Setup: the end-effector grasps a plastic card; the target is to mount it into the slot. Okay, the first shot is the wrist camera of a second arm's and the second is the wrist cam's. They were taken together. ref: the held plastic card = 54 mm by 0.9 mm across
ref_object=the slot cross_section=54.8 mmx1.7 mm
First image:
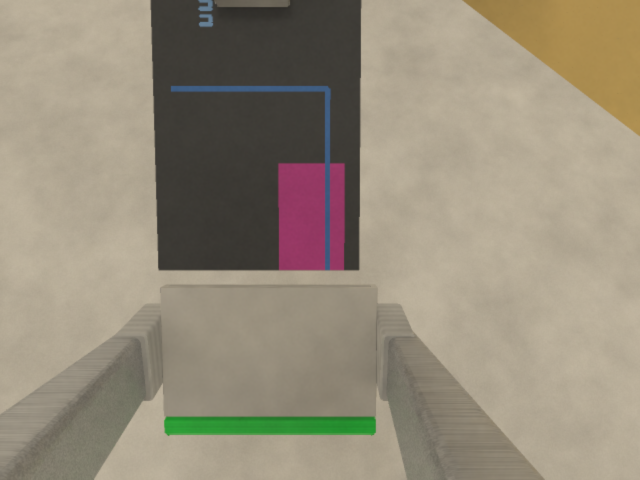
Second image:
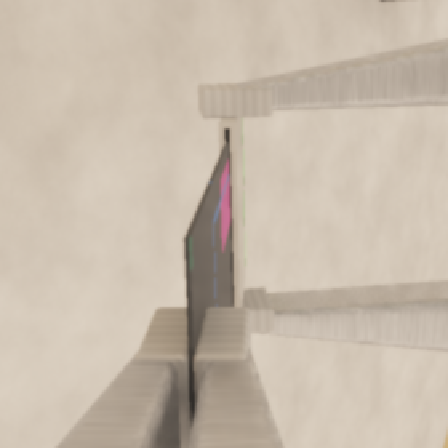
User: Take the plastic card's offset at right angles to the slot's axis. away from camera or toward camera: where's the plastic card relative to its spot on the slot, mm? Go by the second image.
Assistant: away from camera, 2.7 mm
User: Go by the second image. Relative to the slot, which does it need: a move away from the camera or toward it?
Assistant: toward
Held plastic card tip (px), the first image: x=259, y=270
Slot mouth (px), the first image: x=269, y=286
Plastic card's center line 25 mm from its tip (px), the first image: x=258, y=177
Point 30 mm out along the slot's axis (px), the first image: x=268, y=174
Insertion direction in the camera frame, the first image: [0.00, 1.00, 0.08]
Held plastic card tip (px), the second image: x=229, y=239
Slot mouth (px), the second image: x=229, y=225
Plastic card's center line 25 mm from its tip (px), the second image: x=222, y=271
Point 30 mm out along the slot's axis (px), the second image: x=221, y=260
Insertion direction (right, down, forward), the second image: [0.01, -0.26, 0.97]
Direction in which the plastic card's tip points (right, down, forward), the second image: [0.01, -0.26, 0.97]
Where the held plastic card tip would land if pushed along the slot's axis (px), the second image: x=230, y=235
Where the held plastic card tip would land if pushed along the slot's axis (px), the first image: x=259, y=286
